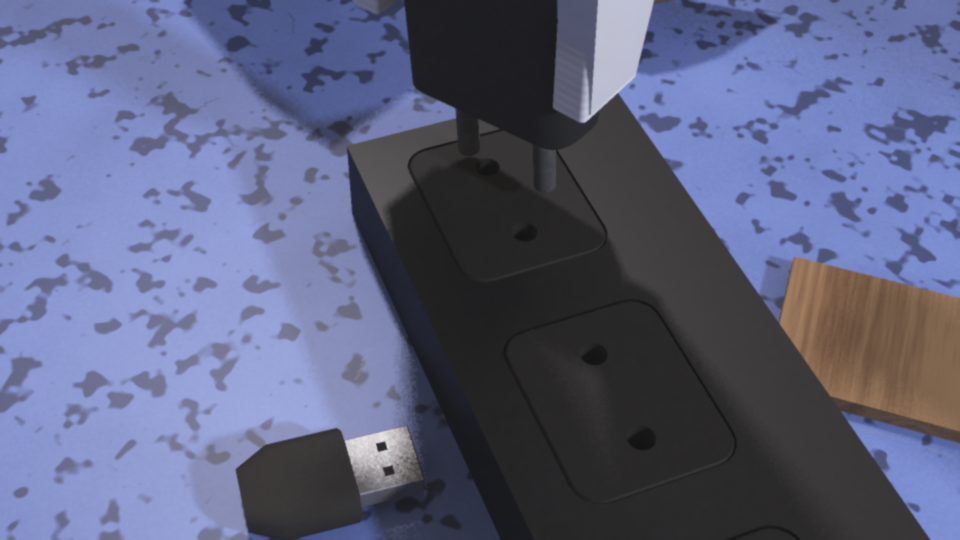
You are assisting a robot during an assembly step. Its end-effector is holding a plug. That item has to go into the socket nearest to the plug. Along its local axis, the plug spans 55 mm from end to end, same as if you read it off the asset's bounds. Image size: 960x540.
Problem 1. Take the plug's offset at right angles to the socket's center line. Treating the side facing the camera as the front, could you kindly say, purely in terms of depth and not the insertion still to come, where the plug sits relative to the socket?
Behind it
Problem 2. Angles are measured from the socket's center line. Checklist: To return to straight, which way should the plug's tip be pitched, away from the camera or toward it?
The tip should be pitched 4° away from the camera.
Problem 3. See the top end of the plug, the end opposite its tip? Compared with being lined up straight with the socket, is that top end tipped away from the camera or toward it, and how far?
Away from the camera, 4 degrees.
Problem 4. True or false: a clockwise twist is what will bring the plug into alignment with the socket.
True
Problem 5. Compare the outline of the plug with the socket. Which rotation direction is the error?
Counterclockwise
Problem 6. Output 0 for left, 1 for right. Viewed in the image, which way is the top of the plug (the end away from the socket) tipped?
0
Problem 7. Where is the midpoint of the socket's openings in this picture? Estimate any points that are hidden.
(505, 198)
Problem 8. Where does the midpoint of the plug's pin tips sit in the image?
(506, 168)
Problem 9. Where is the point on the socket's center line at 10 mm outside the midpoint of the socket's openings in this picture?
(507, 162)
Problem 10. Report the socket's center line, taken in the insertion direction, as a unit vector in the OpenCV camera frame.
[-0.02, 0.66, 0.75]
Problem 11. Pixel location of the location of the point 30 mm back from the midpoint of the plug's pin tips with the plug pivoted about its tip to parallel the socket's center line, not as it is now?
(512, 49)
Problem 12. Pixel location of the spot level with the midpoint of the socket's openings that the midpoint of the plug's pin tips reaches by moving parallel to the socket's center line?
(505, 180)
